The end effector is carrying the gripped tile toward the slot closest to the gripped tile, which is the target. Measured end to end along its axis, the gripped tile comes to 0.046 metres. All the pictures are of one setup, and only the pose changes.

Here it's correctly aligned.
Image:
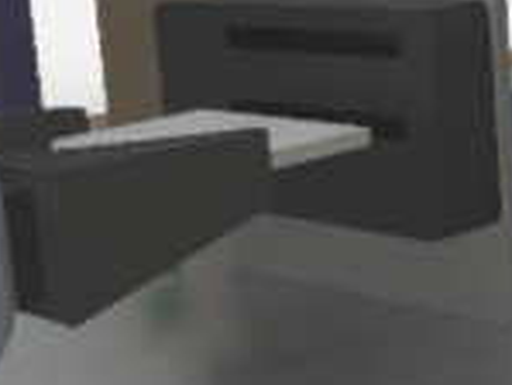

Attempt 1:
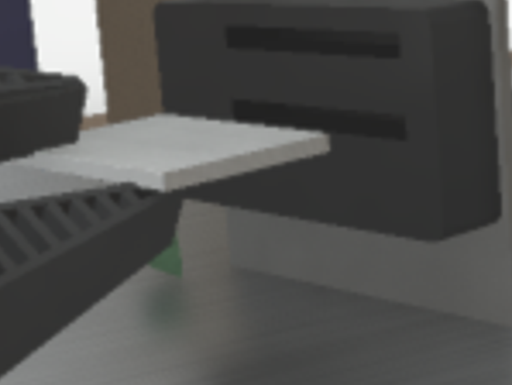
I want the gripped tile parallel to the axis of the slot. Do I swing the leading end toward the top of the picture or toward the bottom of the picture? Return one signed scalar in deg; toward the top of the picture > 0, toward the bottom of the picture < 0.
0

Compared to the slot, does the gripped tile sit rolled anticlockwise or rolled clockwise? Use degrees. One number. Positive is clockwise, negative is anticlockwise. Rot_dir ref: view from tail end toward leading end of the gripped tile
0

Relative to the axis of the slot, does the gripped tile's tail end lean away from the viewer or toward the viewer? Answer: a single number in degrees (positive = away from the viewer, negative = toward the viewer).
0

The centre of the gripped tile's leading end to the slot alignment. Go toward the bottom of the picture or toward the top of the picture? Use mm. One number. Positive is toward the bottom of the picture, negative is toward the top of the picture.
0.8

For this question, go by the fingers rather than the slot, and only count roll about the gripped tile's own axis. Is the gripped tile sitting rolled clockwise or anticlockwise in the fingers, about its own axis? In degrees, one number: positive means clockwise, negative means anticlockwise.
-29

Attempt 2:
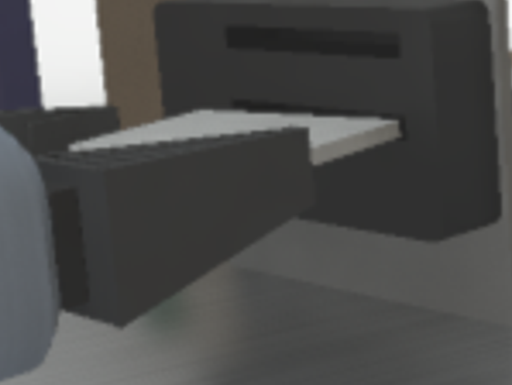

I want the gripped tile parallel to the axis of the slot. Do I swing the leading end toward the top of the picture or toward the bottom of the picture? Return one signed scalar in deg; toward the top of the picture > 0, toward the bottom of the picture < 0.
-2

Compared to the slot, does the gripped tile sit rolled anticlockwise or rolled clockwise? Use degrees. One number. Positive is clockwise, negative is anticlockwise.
0

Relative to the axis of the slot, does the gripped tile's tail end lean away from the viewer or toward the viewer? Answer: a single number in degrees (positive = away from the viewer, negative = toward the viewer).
-9

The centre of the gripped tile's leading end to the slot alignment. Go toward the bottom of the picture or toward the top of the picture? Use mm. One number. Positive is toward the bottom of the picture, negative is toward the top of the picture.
0.0

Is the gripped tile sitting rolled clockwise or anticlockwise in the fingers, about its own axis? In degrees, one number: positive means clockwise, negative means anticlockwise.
0
